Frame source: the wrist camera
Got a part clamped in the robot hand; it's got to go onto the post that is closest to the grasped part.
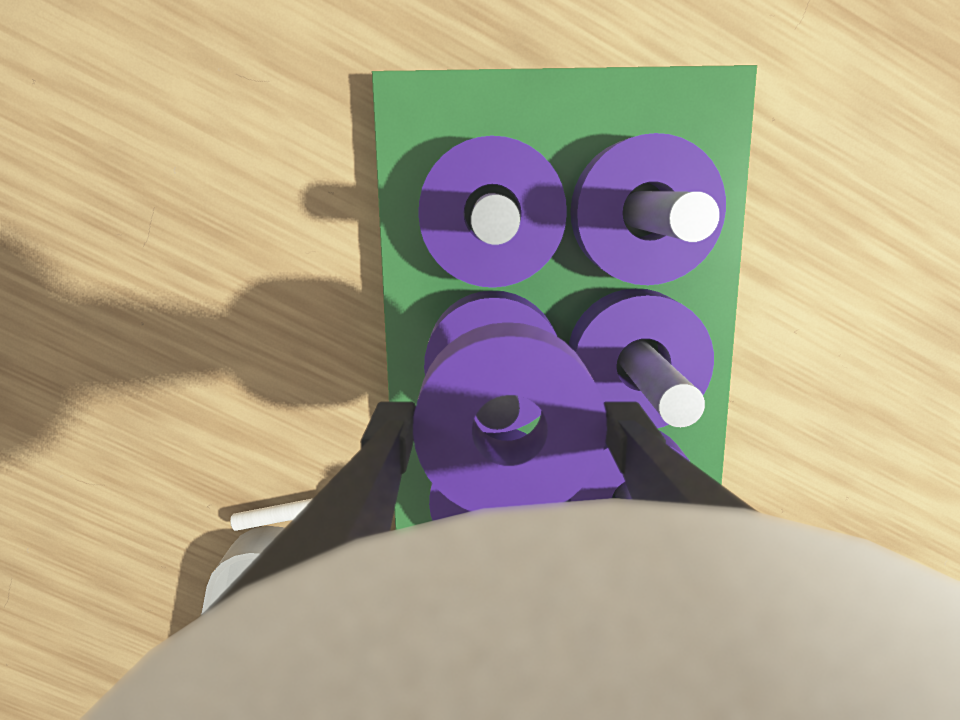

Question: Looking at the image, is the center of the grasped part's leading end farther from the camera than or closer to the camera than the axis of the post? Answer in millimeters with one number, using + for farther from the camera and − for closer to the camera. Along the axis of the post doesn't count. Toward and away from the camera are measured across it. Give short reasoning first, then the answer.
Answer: Leading end at (507, 408), post at (497, 408)
Gap along the axis ≈ 3.9 mm
Pushed straight on, it lands at (506, 404)
Its miss has a component of 3.5 px closer to the camera
Scale that way ≈ 3.35 px/mm
Offset = 3.5 / 3.35 = 1.0 mm
Answer: -1.0
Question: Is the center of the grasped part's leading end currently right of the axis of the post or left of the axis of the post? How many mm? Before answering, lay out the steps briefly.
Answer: Leading end at (507, 408), post at (497, 408)
Gap along the axis ≈ 3.9 mm
Pushed straight on, it lands at (506, 404)
Its miss has a component of 9.7 px right
Scale that way ≈ 3.53 px/mm
Offset = 9.7 / 3.53 = 2.7 mm
Answer: right, 2.7 mm
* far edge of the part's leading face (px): (514, 488)
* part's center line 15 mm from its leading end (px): (509, 427)
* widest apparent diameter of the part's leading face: 176 px
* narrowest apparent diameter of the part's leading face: 165 px
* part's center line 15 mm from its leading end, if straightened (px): (509, 427)
